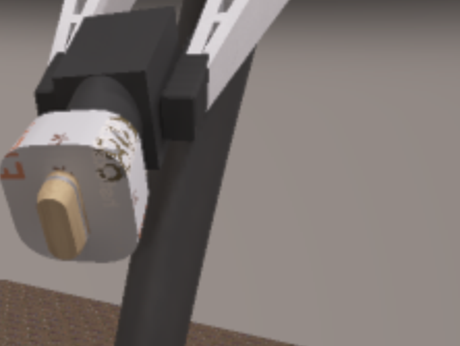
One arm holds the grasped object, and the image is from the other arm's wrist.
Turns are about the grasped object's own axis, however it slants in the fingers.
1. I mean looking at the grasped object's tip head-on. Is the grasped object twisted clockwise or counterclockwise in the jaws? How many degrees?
counterclockwise, 6°

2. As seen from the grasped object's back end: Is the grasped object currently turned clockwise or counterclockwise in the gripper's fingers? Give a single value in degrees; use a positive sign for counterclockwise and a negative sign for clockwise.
-6
